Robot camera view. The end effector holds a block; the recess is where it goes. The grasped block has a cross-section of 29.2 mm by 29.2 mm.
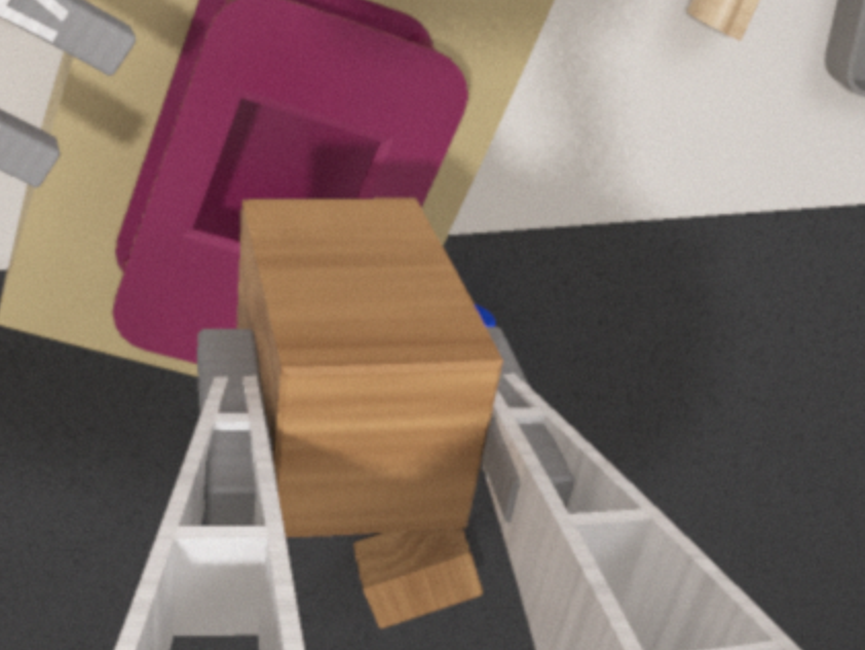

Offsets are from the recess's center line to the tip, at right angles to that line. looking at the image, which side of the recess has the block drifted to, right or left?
right
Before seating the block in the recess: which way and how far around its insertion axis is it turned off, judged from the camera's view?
counterclockwise 18°
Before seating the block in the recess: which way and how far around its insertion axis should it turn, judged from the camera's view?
clockwise 18°
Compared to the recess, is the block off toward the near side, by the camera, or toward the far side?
Toward the near side, 2.5 mm.
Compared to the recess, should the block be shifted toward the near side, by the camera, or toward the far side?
Toward the far side, 2.5 mm.
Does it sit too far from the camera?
No.
